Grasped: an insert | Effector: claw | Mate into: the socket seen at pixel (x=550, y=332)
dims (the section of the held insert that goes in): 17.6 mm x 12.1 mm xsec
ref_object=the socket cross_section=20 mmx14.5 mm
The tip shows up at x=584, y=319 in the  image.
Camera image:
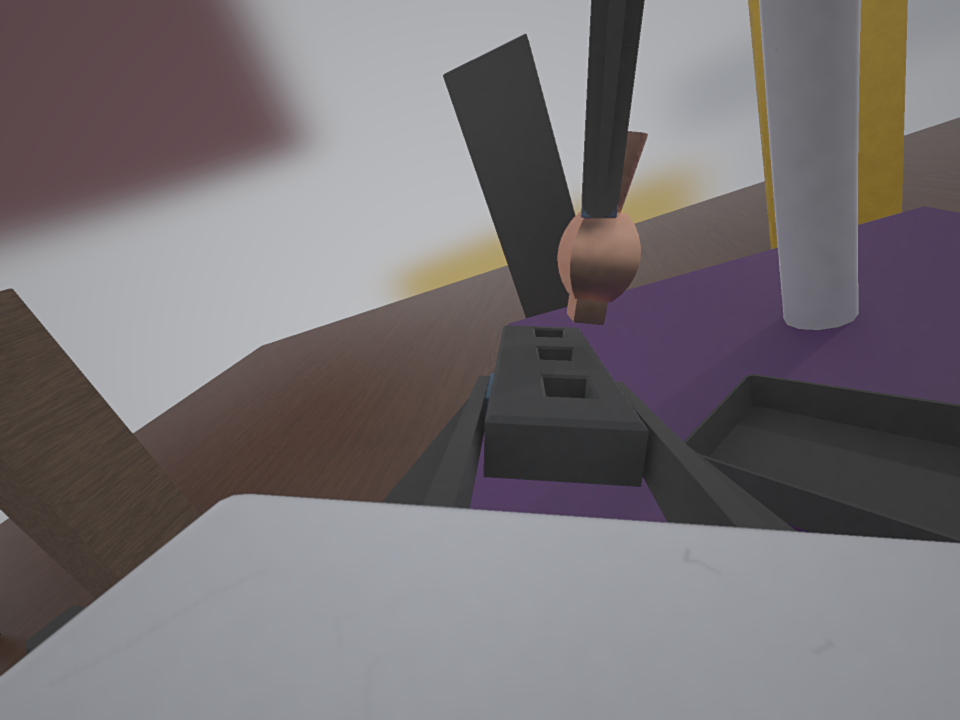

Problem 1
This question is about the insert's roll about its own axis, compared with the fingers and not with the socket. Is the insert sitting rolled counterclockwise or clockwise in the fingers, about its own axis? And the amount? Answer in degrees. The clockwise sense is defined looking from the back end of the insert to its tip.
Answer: Counterclockwise, 12°
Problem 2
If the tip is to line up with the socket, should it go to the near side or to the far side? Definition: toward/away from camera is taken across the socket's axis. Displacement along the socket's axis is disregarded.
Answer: Far side
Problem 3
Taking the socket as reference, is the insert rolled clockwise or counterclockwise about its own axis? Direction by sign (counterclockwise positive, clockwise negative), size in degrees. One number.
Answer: 3
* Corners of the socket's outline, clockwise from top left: x=534, y=328, x=563, y=328, x=567, y=337, x=536, y=336
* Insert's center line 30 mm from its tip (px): x=596, y=244
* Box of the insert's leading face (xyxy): [567, 314, 602, 325]
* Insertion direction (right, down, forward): [-0.02, 0.96, 0.27]
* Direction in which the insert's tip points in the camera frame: [-0.09, 0.95, 0.30]
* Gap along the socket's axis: 12 mm
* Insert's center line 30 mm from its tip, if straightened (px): x=590, y=243
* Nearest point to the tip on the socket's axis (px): x=551, y=307
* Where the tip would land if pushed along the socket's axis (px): x=581, y=348
